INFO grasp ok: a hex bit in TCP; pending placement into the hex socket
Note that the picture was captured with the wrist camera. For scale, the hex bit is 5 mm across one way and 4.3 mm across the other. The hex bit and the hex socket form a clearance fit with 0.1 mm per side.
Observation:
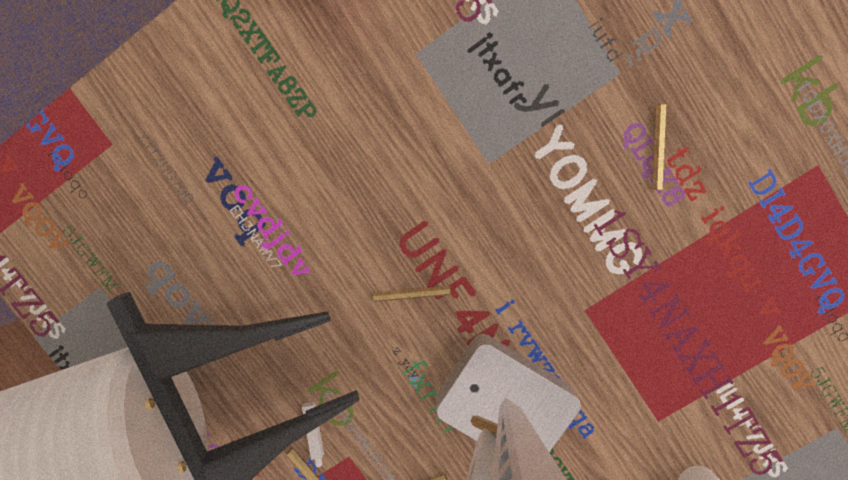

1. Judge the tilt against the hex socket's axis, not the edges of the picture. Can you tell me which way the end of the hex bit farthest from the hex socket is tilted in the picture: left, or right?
Right

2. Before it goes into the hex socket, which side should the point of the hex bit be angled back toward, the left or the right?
It should be angled back toward the right.

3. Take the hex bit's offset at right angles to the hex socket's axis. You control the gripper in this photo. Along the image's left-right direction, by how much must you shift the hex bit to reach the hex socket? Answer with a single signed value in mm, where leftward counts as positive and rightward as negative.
-2 mm

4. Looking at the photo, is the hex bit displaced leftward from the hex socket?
Yes

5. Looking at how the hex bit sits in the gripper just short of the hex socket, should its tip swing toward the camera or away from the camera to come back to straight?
Its tip should swing 21° toward the camera.

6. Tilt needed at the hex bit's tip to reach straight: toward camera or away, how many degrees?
Toward, 21°

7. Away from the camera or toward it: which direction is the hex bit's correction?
Away from the camera.
